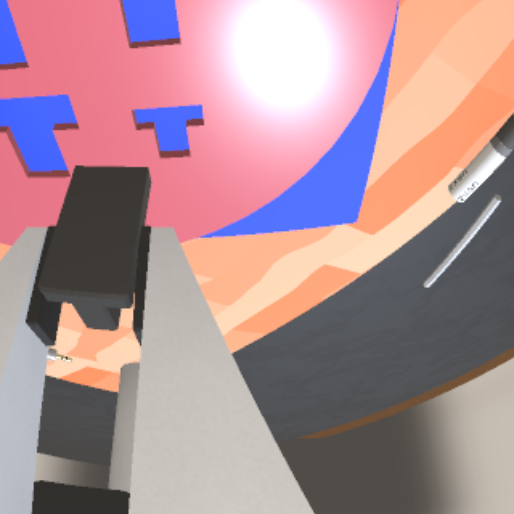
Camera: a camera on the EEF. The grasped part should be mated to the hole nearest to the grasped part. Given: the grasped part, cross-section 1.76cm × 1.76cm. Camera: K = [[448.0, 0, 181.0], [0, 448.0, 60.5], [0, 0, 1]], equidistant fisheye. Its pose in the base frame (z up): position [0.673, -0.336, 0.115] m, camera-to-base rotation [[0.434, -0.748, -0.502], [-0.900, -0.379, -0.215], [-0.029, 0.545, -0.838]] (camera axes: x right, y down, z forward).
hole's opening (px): (170,133)
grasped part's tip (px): (118,188)
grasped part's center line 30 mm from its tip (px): (95,296)
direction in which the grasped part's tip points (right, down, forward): [0.07, -0.55, 0.83]
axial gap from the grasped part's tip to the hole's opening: 26.3 mm
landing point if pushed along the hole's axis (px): (130,119)
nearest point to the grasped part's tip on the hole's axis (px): (166,203)
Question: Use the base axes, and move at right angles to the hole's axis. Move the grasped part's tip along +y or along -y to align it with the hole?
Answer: -y
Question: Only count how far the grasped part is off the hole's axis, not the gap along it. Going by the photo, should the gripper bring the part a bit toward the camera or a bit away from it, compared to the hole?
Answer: A bit away from the camera, 3.4 mm.
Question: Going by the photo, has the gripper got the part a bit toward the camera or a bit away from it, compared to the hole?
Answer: A bit toward the camera, 3.4 mm.
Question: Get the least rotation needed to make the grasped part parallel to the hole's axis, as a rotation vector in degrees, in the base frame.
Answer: [2, 1, 0]
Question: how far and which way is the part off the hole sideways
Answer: 12.2 mm left
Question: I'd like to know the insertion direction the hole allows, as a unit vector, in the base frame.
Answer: [0.00, 0.00, -1.00]
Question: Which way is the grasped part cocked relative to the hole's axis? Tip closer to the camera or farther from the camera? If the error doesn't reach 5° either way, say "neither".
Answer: neither
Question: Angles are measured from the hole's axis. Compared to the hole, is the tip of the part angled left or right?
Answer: Right.
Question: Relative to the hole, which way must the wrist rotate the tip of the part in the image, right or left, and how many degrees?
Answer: Left, 2 degrees
